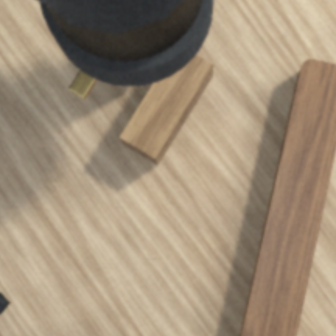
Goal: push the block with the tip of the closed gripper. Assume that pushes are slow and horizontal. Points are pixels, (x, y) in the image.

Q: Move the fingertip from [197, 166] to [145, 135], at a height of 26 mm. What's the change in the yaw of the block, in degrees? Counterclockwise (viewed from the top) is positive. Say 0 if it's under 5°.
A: -28
